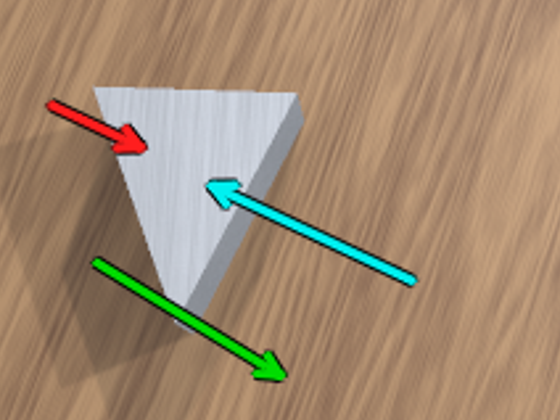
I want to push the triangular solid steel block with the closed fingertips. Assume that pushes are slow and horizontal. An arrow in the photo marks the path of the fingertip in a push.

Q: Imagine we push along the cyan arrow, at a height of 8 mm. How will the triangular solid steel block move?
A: It slides along with almost no turn.
